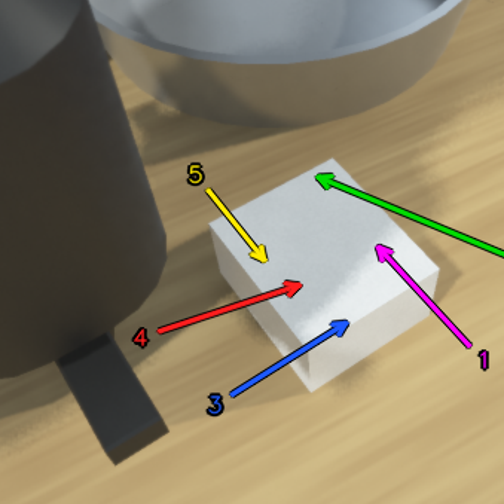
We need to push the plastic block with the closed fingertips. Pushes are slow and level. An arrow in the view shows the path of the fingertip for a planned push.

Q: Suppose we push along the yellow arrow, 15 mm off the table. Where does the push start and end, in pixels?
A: From (208, 190) to (264, 259)

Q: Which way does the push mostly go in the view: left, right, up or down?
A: down

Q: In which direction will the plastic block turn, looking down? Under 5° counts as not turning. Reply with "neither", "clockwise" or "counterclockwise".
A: counterclockwise
